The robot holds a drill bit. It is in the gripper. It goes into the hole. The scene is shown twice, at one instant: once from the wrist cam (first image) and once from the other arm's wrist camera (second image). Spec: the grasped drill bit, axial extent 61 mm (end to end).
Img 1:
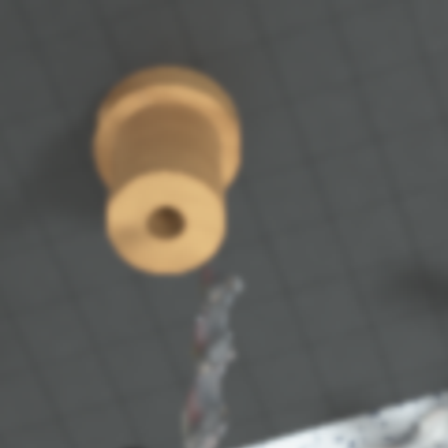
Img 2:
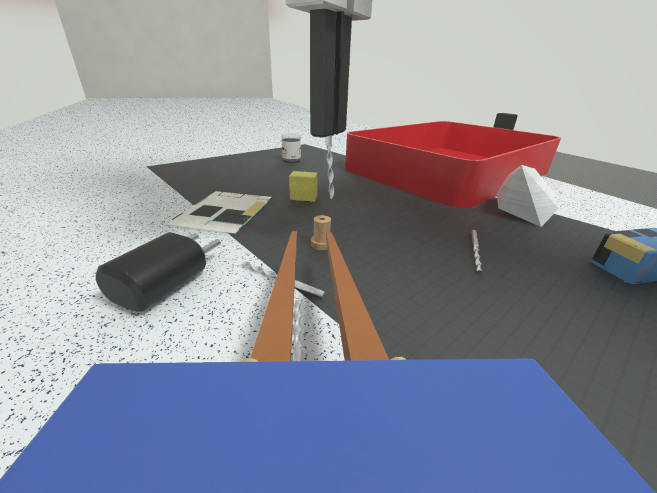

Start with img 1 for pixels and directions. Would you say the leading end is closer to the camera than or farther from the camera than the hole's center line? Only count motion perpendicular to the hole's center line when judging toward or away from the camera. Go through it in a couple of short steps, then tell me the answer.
Img 1: leading end at (220, 276), hole at (166, 223)
Img 2: leading end at (331, 197), hole at (322, 218)
Let g be the gap along the axis, d the offset away from img 1's camera, and s the offset to the right in img 1
s ≈ 5.6 mm
In img 1 it looks 5.1 mm out along the axis: 0.51 g + 0.86 d - 0.02 s = 5.1
In img 2 it looks 14.4 mm out along the axis: 0.91 g - 0.15 d - 0.39 s = 14.4
Solving: g = 17.5 mm, d = -4.3 mm
Answer: closer

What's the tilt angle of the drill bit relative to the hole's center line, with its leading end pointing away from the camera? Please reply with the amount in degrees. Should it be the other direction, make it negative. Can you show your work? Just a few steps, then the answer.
Leading end at (220, 276)
20 mm back along its center line: (207, 407)
If it were straight, that would be at (224, 396)
The difference has a component of 11.6 px farther from the camera
At about 9.24 px/mm, that's 11.6 / 9.24 = 1.3 mm
Its back end leans asin(1.3 / 20) = 4° that way, so its leading end points closer to the camera
Answer: -4

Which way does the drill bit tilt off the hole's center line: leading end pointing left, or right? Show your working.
Leading end at (220, 276)
20 mm back along its center line: (207, 407)
If it were straight, that would be at (224, 396)
The difference has a component of 16.9 px left
At about 11.29 px/mm, that's 16.9 / 11.29 = 1.5 mm
Its back end leans asin(1.5 / 20) = 4° that way, so its leading end points right
Answer: right
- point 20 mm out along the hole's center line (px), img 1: (164, 327)
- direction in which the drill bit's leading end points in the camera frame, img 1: [0.07, -0.54, 0.84]
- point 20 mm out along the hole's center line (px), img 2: (322, 192)
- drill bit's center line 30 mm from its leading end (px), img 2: (329, 152)
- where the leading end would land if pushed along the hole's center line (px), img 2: (330, 221)
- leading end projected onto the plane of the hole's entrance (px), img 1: (218, 188)

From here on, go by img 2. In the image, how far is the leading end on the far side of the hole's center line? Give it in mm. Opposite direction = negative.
-3.5

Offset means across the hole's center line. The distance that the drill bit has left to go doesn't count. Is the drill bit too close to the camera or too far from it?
Too close

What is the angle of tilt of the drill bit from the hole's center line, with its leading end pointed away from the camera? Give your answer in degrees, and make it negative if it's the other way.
-3

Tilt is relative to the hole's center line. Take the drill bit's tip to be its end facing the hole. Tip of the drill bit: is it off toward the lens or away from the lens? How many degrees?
Toward the lens, 3°
